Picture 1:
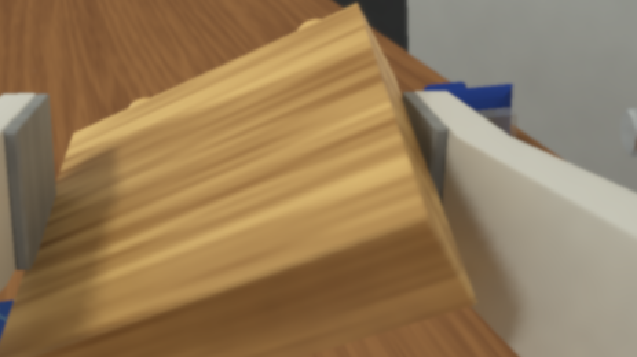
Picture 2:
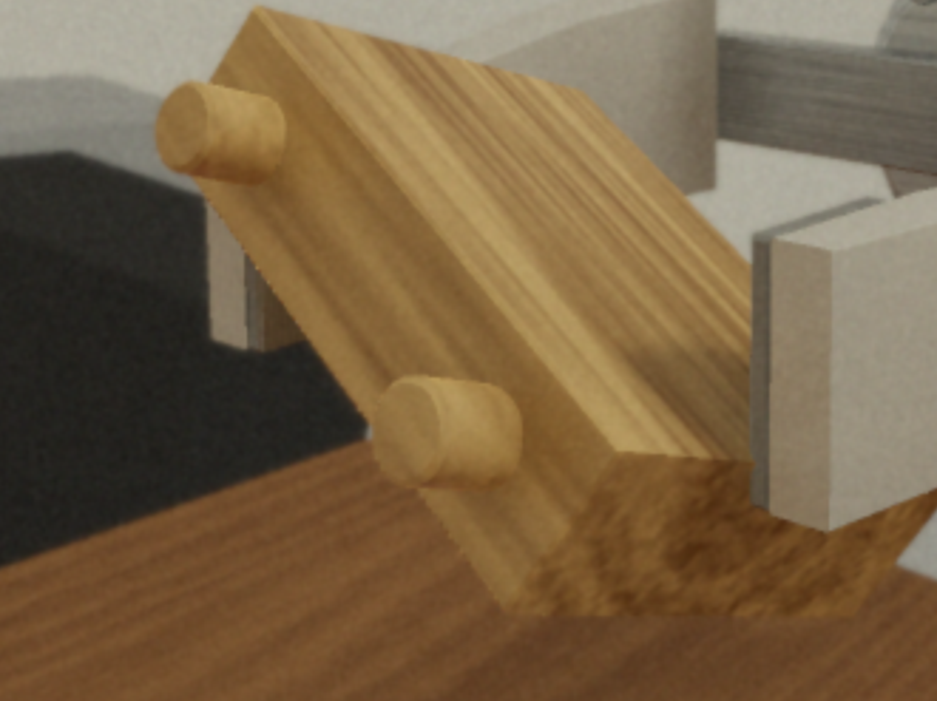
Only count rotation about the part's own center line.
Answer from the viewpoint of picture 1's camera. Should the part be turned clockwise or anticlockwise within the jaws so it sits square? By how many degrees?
29.3° clockwise

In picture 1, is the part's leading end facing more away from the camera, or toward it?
away
